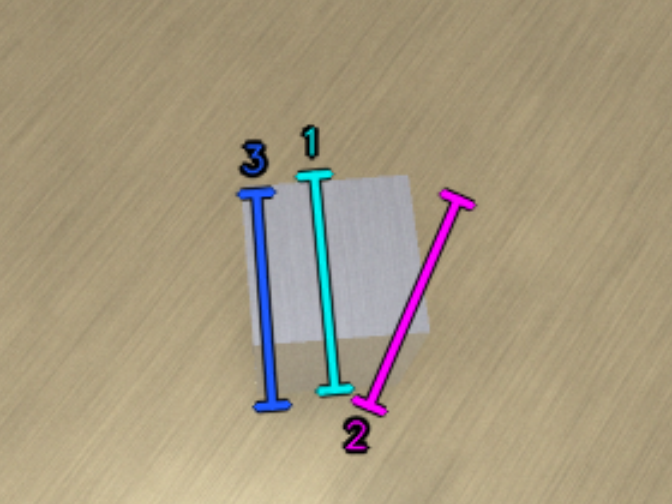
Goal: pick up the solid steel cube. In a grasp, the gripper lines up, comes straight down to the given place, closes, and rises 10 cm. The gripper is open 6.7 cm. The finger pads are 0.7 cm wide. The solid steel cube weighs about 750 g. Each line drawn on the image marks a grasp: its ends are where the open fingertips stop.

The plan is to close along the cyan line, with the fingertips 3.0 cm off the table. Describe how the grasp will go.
It's held firmly, and lifts cleanly.
